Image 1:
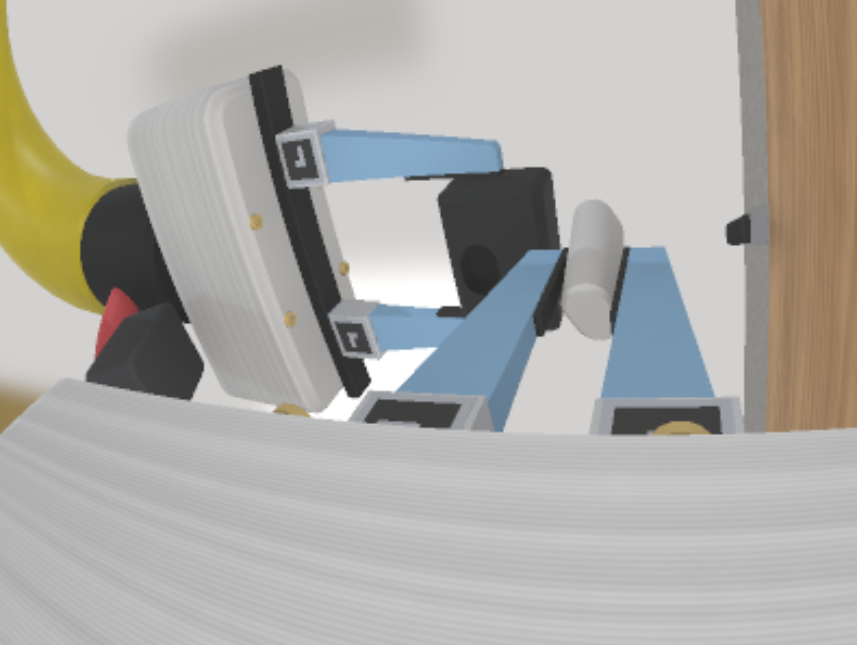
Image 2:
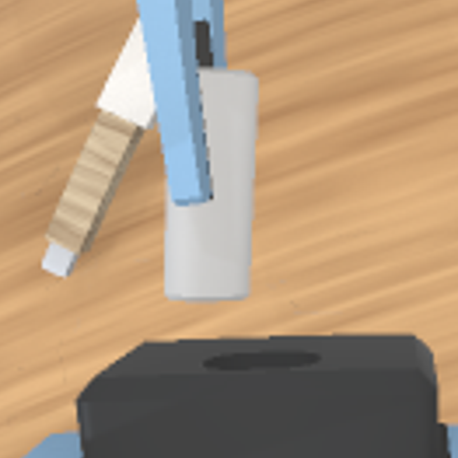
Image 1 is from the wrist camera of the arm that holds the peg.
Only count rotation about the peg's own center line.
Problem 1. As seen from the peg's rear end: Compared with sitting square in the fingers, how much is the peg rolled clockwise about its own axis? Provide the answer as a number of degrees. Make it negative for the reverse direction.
-27.2
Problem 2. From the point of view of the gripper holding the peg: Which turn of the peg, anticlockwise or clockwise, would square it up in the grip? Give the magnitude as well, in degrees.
27.2 degrees clockwise
